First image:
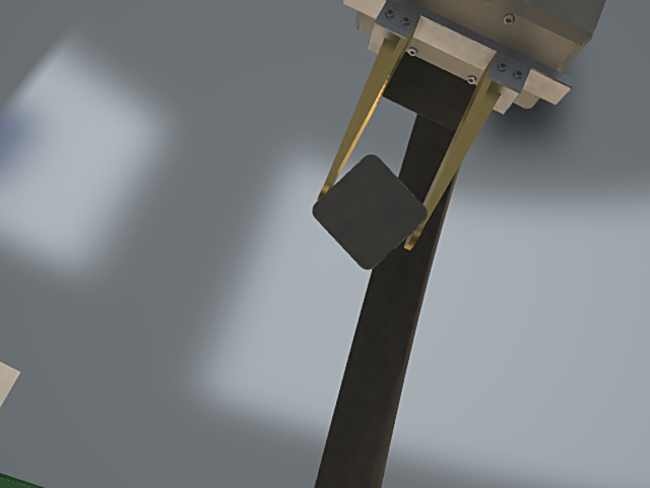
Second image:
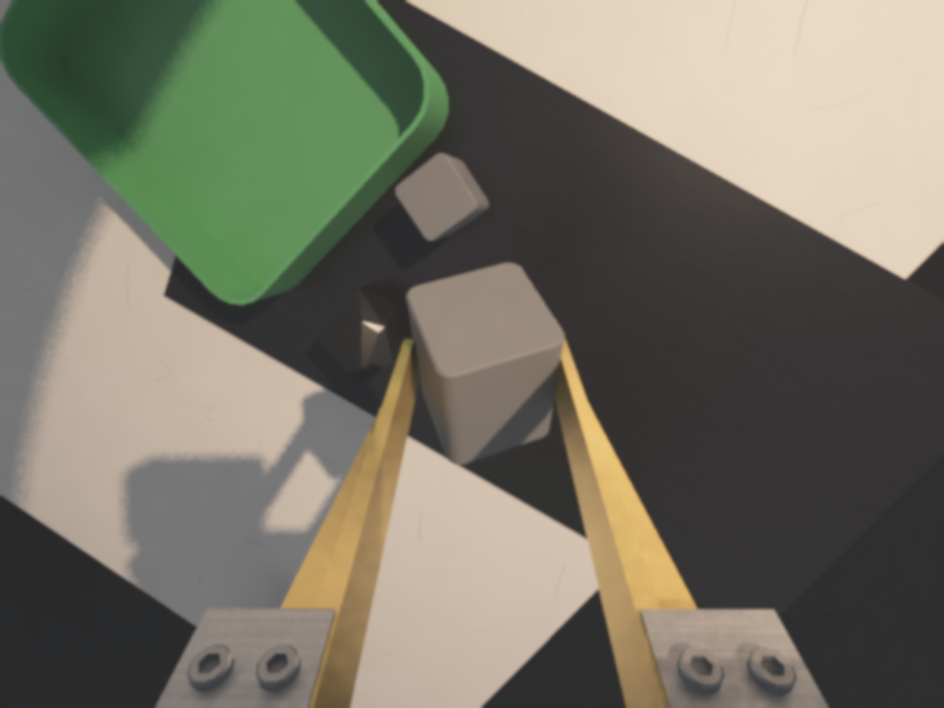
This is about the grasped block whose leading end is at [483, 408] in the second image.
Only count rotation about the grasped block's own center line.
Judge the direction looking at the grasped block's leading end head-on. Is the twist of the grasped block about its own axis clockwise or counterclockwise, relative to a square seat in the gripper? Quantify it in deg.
clockwise, 20.5 degrees

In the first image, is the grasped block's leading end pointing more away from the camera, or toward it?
toward
